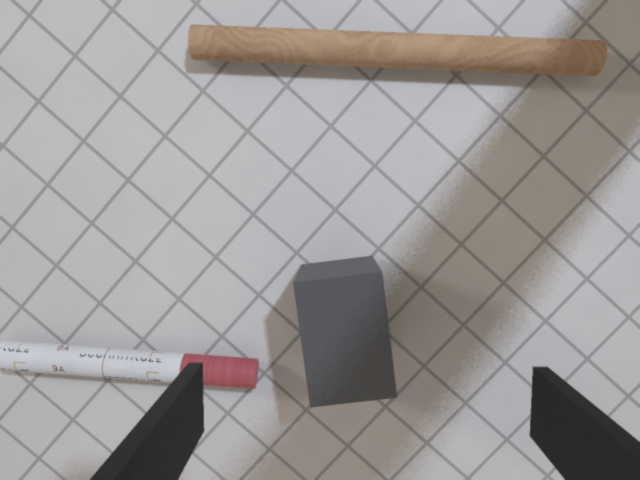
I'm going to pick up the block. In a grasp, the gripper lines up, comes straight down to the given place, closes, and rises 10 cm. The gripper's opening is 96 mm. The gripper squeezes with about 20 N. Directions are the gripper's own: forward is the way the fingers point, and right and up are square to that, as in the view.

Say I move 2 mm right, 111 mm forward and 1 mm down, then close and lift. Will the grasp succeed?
Yes.

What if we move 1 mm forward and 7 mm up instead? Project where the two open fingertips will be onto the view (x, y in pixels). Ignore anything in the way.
[204, 372] and [530, 375]
